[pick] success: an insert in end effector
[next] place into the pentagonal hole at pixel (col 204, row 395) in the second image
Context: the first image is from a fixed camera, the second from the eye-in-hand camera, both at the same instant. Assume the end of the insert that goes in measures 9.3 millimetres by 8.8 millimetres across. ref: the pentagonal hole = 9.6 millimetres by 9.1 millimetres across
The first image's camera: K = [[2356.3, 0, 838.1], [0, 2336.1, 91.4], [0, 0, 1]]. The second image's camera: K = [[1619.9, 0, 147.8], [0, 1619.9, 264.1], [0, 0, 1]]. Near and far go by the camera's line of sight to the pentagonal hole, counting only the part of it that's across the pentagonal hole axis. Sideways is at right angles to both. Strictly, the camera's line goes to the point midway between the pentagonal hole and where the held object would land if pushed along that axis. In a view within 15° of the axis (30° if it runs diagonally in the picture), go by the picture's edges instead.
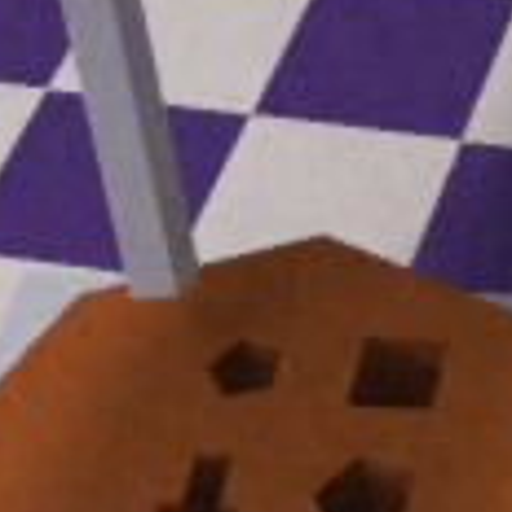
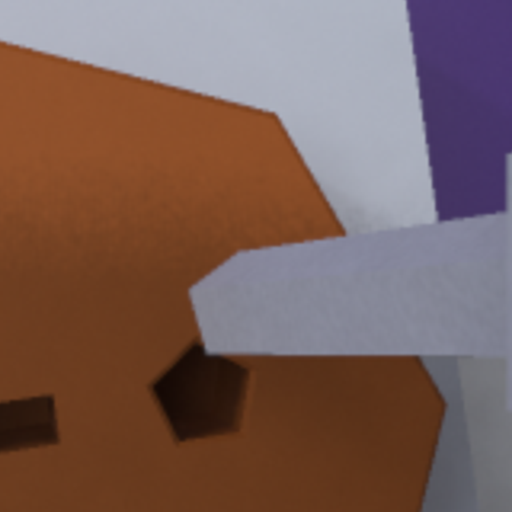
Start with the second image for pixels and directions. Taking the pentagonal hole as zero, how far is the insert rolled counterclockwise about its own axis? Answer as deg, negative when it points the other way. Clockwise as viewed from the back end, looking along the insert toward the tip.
-10
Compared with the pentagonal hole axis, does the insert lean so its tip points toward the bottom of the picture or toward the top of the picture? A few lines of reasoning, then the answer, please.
Tip at x=235, y=308
30 mm back along its center line: x=398, y=298
If it were straight, that would be at x=307, y=323
The difference has a component of 24.5 px toward the top of the picture
At about 14.53 px/mm, that's 24.5 / 14.53 = 1.7 mm
Its back end leans asin(1.7 / 30) = 3° that way, so its tip points toward the bottom of the picture
So: Down
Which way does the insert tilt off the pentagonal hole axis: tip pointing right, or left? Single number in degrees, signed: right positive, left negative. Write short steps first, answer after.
Tip at x=235, y=308
30 mm back along its center line: x=398, y=298
If it were straight, that would be at x=307, y=323
The difference has a component of 94.2 px right
At about 14.24 px/mm, that's 94.2 / 14.24 = 6.6 mm
Its back end leans asin(6.6 / 30) = 13° that way, so its tip points left
So: -13
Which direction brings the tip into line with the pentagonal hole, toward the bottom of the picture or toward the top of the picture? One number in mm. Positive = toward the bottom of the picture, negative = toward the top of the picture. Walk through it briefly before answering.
Tip at x=235, y=308, pentagonal hole at x=204, y=395
Gap along the axis ≈ 13.7 mm
Pushed straight in, it lands at x=212, y=303
Its miss has a component of 91.5 px toward the top of the picture
Scale that way ≈ 10.5 px/mm
Offset = 91.5 / 10.5 = 8.7 mm
So: 8.7
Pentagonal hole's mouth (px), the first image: x=245, y=365
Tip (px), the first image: x=161, y=282
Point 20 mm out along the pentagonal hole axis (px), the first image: x=212, y=265
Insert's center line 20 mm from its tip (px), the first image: x=131, y=151
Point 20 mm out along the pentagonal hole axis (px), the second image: x=239, y=416
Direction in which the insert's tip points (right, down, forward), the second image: [-0.33, 0.05, 0.94]
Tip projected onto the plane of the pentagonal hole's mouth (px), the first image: x=185, y=349
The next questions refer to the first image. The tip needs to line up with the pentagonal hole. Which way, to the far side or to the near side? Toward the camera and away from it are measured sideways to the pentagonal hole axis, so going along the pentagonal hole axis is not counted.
Near side
